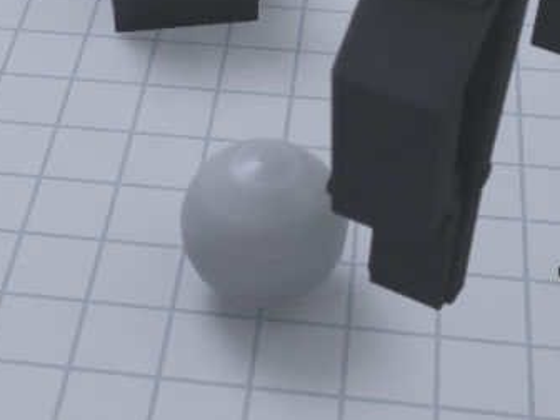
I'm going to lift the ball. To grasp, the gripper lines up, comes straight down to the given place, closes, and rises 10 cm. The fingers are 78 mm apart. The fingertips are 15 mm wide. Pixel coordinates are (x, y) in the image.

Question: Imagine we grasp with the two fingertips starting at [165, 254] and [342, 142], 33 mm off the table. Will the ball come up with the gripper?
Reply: Yes.
